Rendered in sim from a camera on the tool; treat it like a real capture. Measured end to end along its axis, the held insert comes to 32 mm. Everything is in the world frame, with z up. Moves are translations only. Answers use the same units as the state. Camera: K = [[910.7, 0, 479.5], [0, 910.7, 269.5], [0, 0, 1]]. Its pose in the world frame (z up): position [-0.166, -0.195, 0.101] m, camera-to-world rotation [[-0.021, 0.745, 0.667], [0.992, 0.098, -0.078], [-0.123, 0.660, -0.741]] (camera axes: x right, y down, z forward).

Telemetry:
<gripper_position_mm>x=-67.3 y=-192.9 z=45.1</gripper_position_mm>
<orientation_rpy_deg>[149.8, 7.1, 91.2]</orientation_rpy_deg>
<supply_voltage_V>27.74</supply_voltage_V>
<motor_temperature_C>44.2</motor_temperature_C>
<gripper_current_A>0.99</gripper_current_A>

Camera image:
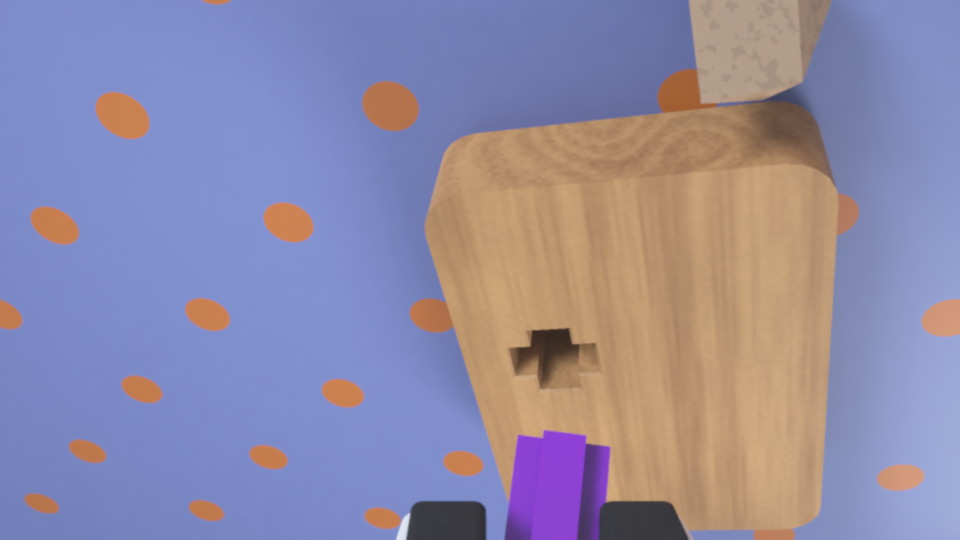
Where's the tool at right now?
x=-67.3 y=-192.9 z=45.1
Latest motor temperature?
44.2 C
